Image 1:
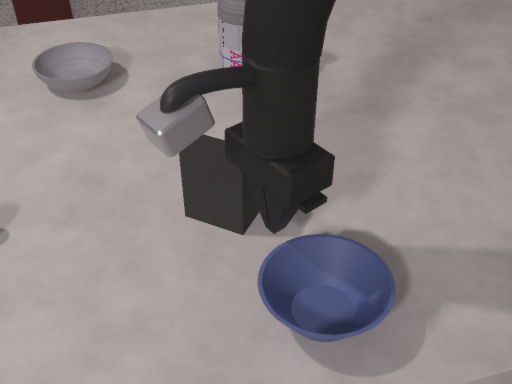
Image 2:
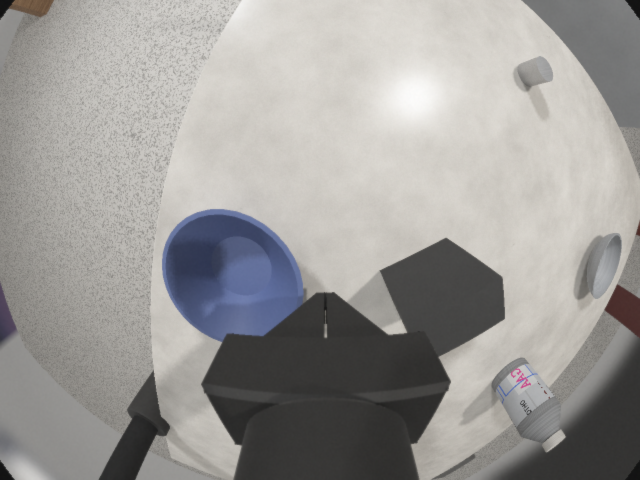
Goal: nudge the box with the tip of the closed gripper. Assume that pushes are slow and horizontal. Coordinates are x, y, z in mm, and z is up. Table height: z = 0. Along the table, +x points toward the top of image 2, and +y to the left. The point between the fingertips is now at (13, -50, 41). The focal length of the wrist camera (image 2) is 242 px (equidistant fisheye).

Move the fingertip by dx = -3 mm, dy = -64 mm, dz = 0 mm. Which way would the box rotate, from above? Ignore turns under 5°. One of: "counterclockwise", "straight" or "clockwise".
straight

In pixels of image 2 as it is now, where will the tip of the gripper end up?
(420, 300)

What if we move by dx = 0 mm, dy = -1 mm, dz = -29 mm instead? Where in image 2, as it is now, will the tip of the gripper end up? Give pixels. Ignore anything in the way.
(326, 279)

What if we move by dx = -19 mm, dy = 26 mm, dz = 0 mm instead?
(285, 323)

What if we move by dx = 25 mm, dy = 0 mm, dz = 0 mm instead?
(325, 263)

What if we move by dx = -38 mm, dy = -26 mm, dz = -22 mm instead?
(357, 325)

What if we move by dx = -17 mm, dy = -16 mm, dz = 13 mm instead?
(351, 333)
